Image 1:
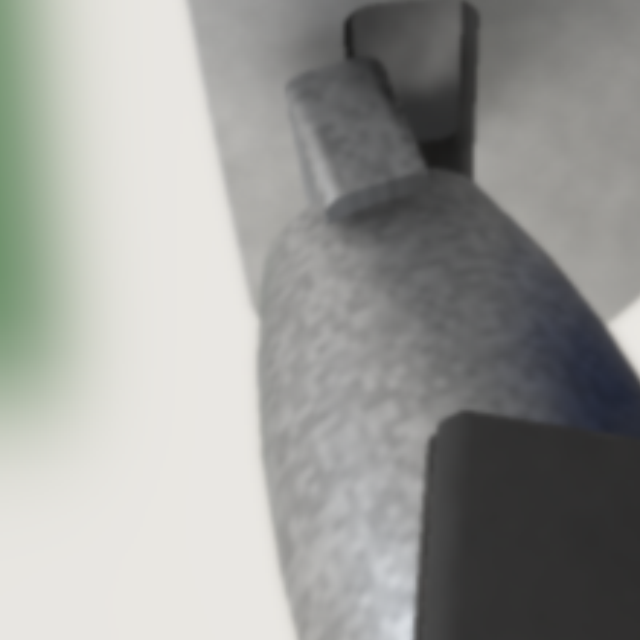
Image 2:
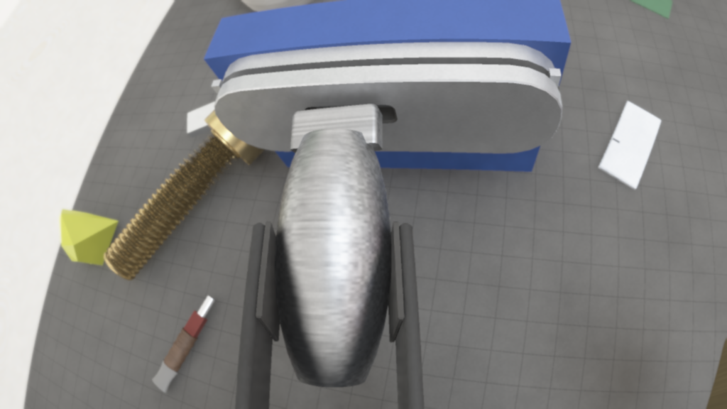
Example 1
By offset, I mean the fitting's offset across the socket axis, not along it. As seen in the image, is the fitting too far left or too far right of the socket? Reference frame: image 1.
Too far left
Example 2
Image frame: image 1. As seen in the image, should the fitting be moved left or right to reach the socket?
Right
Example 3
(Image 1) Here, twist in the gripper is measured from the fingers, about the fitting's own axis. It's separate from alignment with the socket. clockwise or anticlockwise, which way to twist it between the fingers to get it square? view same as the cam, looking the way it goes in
clockwise
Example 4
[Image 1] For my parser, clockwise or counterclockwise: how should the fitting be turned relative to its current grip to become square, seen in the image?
clockwise
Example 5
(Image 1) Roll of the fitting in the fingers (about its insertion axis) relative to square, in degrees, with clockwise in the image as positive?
-16.3°
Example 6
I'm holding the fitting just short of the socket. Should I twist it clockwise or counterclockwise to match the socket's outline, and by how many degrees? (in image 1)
Clockwise, 2.0 degrees.
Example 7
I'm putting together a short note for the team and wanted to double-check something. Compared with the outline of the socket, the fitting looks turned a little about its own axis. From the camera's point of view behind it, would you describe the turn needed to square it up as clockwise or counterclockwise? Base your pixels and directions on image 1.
Clockwise
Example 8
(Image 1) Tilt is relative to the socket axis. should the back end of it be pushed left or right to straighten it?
left
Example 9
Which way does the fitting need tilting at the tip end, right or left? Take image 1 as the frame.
Right
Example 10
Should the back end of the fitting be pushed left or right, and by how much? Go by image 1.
Left, 13.2°
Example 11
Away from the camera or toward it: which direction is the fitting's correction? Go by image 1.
Toward the camera.
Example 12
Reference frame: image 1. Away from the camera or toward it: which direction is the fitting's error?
Away from the camera.
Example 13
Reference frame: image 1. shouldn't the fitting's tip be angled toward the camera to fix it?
yes
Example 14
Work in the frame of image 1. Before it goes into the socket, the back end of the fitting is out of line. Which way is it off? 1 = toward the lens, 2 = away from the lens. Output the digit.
1
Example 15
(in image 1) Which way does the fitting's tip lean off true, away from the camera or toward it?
Away
